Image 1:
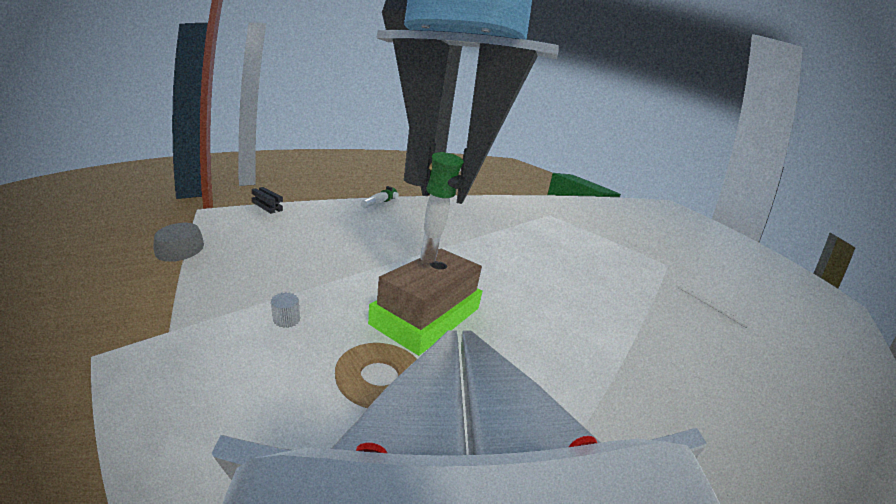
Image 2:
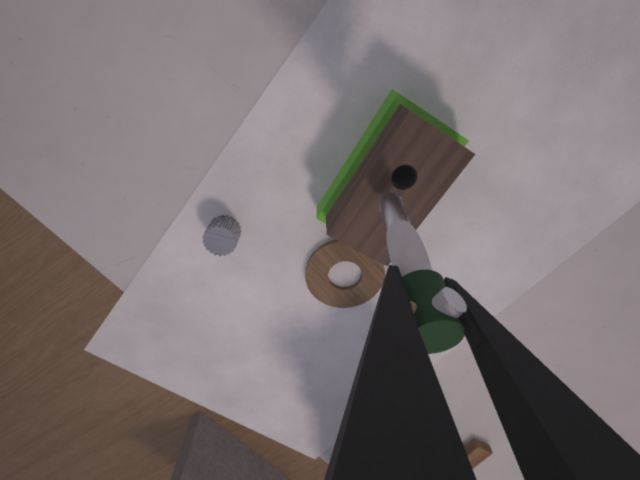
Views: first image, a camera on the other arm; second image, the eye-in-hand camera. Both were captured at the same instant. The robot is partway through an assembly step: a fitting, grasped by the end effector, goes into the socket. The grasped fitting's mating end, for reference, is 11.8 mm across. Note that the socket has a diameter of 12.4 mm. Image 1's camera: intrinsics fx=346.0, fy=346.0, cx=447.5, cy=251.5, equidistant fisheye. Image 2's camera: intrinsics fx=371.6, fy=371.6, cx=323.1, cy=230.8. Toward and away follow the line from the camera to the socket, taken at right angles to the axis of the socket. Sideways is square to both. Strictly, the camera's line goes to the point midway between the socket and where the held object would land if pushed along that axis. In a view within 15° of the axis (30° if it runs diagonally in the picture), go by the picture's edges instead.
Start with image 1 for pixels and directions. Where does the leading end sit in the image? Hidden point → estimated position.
(428, 258)
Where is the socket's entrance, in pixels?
(438, 265)
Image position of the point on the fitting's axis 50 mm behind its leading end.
(439, 199)
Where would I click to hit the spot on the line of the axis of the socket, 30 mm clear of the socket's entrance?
(444, 229)
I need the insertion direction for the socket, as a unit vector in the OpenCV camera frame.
[-0.16, 0.90, 0.41]
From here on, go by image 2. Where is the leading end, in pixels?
(389, 201)
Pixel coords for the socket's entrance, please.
(404, 177)
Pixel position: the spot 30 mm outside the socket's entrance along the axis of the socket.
(418, 199)
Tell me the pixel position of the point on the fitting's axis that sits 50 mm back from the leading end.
(414, 274)
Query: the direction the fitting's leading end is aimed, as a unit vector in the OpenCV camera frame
[-0.06, -0.64, 0.76]
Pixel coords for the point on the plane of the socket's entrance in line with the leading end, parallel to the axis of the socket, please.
(386, 195)
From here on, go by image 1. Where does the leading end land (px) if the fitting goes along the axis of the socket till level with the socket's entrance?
(426, 269)
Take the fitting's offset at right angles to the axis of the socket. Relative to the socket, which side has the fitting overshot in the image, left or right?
Left
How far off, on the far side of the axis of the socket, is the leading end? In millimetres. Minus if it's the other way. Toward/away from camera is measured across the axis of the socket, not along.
-9.4
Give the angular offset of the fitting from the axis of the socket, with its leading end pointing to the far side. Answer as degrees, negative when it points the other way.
13
